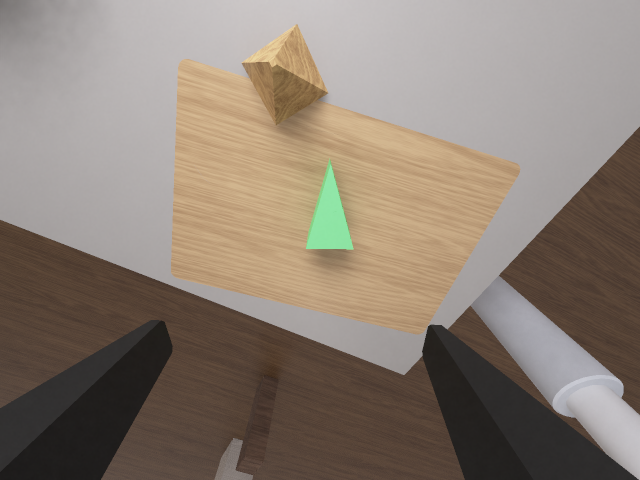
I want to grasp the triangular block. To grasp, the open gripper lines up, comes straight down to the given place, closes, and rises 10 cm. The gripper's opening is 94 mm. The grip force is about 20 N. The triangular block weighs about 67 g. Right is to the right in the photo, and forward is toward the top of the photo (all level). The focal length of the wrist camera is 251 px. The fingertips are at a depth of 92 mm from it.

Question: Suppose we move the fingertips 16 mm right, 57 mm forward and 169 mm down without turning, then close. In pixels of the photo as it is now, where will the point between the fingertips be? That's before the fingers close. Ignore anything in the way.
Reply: (332, 142)

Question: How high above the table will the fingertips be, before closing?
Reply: 16 mm

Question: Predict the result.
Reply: The fingers miss it, and close on air.

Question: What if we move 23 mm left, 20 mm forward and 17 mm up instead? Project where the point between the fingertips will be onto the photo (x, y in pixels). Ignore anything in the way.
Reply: (201, 328)

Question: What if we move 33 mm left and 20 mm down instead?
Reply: (225, 300)

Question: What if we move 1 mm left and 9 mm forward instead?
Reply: (292, 318)

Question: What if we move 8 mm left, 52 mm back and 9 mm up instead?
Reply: (280, 444)
